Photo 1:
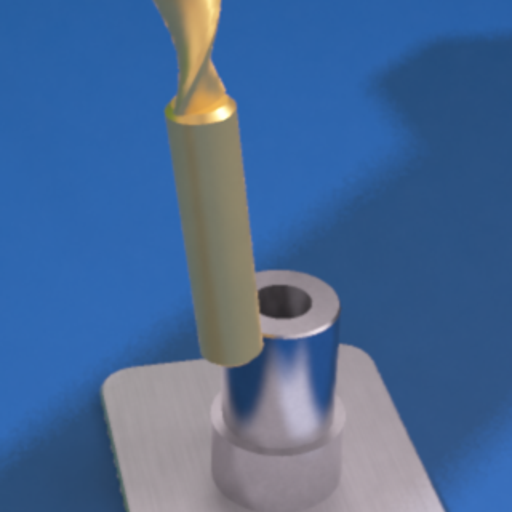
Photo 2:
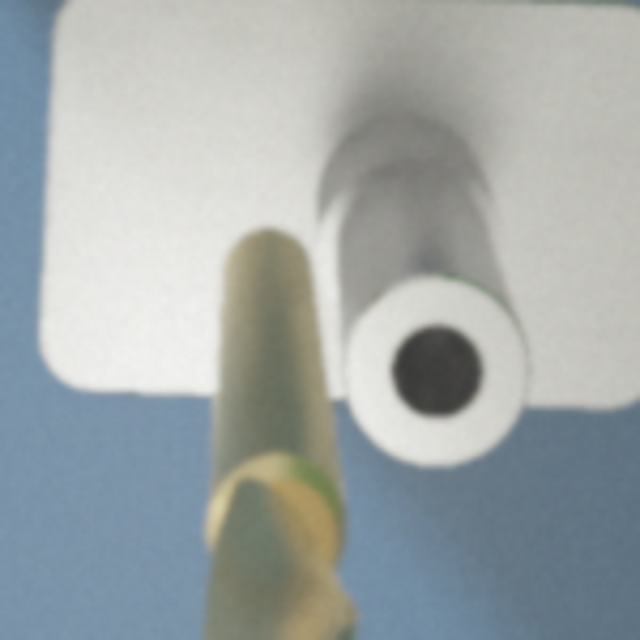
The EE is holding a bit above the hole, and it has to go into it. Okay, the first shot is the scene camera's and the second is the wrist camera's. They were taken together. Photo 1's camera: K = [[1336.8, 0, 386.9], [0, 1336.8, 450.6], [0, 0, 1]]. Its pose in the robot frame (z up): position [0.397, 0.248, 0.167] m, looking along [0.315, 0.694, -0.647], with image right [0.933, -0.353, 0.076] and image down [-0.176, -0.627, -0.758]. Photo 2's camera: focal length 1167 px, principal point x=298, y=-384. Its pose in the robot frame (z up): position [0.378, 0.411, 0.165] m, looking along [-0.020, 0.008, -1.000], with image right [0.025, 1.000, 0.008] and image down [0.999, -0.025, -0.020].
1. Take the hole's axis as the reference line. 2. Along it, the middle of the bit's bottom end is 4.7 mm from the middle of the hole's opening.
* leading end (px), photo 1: x=232, y=351
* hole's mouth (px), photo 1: x=281, y=301
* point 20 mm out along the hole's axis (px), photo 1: x=284, y=196
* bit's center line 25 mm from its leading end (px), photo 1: x=213, y=207
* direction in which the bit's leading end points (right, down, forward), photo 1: [0.03, 0.76, 0.65]
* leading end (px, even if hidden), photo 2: x=267, y=272
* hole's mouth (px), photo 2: x=437, y=371
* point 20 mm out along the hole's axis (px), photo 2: x=465, y=513
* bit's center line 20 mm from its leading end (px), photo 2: x=271, y=375
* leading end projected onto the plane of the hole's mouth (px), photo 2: x=268, y=248
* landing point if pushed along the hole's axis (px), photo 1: x=232, y=376
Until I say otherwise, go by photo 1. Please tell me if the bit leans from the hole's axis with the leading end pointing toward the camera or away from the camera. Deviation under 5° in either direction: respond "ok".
ok
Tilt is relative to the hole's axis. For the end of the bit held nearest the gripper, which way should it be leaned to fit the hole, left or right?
right
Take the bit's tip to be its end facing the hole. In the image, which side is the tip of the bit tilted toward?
Right
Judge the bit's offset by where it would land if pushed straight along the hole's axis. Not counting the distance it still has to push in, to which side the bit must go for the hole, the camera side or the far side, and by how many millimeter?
To the far side, 20.7 mm.
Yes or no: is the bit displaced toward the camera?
Yes
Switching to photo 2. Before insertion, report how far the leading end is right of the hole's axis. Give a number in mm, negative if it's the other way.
-16.6
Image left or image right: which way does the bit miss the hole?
Image left
